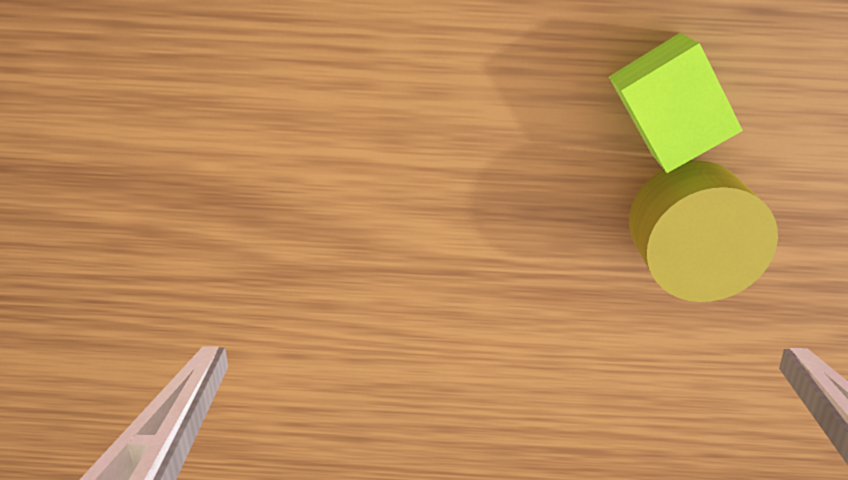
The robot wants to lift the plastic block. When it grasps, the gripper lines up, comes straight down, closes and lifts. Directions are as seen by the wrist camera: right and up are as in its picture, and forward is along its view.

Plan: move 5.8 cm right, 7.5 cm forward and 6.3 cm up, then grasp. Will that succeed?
Yes.

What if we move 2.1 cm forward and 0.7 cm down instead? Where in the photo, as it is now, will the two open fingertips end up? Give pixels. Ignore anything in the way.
(255, 373) and (728, 375)

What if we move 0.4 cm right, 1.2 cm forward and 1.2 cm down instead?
(262, 406) and (769, 408)

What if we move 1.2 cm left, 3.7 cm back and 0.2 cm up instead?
(48, 391) and (833, 395)
